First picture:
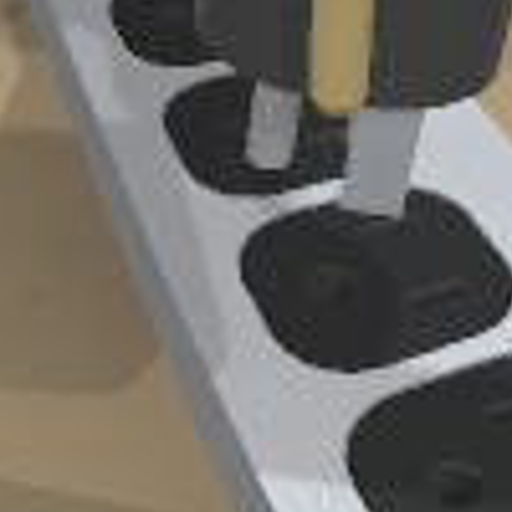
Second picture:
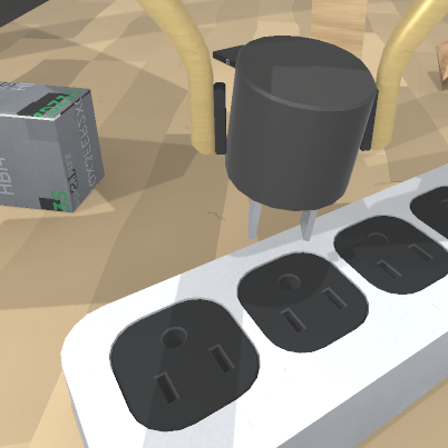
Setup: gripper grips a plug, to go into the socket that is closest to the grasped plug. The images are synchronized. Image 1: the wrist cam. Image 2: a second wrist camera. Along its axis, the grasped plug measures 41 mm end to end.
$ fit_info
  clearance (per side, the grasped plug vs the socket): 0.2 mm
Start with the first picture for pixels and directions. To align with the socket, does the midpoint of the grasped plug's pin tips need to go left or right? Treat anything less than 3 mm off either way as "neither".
Right

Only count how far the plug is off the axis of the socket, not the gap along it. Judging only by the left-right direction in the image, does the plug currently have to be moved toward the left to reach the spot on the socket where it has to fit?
No

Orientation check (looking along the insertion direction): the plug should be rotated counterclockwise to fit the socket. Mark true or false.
True

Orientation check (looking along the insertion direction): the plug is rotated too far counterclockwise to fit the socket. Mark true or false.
False

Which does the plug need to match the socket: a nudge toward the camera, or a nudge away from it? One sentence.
It needs a nudge away from the camera.

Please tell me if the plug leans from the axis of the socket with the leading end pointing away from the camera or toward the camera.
Toward

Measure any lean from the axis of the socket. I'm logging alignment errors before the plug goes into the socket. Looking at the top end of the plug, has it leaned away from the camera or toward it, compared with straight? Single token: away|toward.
away

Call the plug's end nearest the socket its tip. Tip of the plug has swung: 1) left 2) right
1

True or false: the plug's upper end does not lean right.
false
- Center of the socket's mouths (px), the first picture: (376, 270)
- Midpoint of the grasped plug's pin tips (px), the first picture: (323, 169)
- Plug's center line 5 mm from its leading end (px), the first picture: (330, 129)
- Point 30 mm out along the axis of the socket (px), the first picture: (386, 68)
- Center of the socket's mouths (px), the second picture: (302, 295)
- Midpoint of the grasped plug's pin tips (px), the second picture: (276, 215)
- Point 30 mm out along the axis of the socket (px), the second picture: (307, 198)
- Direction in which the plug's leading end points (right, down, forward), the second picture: [-0.17, 0.82, 0.55]
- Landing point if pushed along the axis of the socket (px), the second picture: (274, 280)
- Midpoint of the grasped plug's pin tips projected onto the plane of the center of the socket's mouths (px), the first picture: (321, 305)

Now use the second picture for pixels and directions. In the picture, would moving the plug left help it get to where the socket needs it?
No

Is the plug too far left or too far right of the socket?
left
